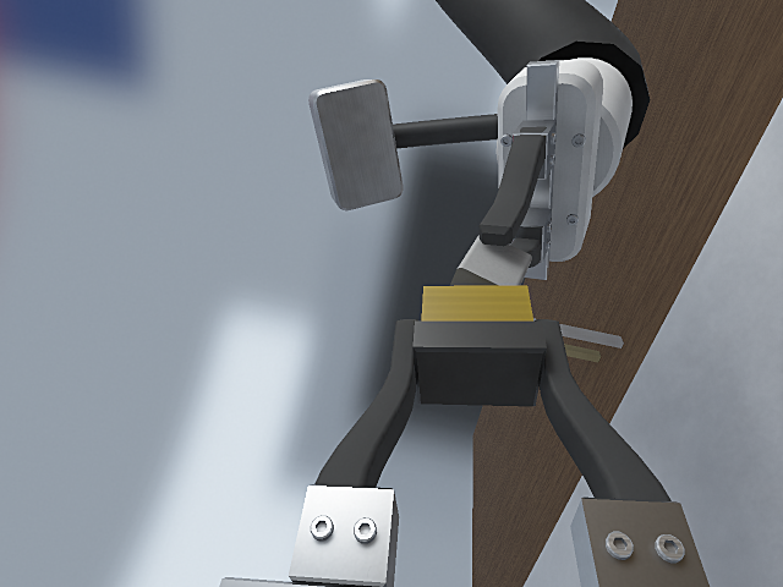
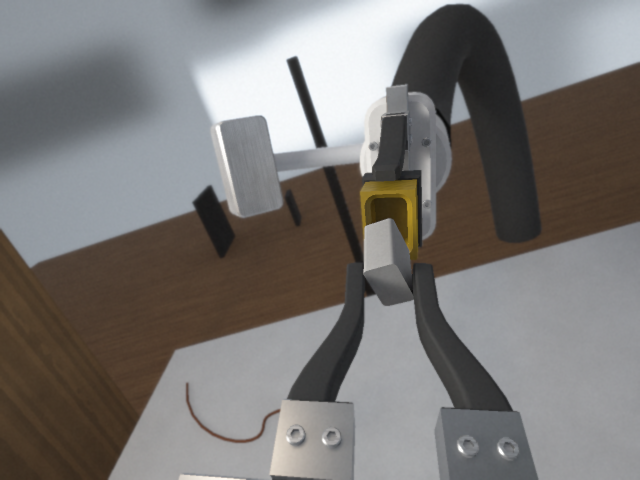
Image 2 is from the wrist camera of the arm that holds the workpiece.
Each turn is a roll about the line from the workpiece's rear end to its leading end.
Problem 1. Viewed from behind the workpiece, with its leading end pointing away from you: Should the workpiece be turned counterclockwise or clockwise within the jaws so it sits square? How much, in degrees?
clockwise, 22.8°
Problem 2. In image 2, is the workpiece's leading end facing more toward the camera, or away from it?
away
